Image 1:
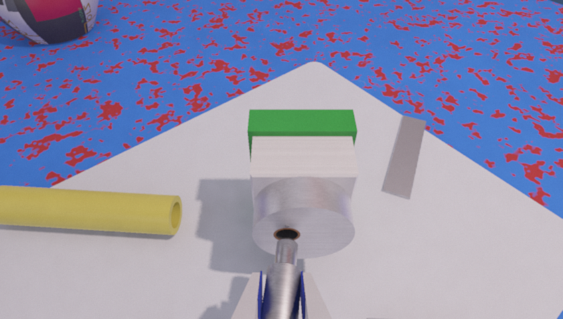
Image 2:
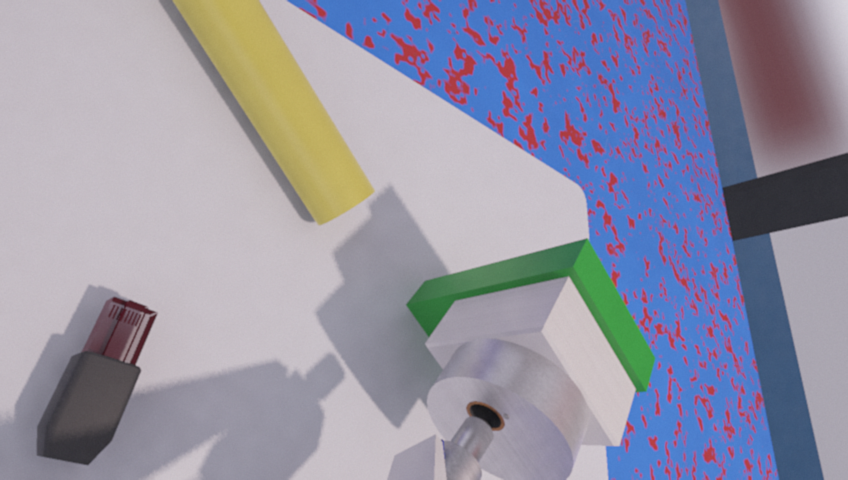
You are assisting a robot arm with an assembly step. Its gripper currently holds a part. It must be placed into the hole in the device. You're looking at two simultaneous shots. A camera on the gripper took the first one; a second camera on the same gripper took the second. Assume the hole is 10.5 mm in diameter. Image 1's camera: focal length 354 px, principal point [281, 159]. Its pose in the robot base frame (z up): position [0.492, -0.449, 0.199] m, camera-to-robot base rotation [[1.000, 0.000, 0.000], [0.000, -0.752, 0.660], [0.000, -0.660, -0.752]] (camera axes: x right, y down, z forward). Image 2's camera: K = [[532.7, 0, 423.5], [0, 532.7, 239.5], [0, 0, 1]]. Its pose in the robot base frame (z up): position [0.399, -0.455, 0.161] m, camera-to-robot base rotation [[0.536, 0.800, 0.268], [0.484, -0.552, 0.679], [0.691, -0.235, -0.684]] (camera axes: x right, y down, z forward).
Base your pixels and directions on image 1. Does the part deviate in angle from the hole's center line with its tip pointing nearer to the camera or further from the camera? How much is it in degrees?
0°
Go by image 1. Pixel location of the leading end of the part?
[287, 241]
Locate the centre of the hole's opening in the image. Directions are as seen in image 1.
[286, 234]
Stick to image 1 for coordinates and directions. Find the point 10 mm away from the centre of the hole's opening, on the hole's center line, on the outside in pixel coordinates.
[287, 254]
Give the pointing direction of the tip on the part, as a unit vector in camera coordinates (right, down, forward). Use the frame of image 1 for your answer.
[0.11, -0.75, 0.66]
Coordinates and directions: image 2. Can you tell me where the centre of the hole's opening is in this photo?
[485, 416]
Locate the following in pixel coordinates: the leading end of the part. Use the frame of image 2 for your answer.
[481, 426]
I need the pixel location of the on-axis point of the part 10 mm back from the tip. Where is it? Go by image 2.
[464, 451]
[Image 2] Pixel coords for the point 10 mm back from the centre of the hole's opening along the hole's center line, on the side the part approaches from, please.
[471, 443]
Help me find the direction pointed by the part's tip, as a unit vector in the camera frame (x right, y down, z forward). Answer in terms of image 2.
[0.54, -0.46, 0.71]
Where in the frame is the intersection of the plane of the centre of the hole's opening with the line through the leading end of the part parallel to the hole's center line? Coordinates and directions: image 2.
[485, 417]
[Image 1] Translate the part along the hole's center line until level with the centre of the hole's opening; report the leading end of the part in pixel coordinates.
[287, 234]
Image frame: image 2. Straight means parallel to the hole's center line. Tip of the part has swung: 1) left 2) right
2
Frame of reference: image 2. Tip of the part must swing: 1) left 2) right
1
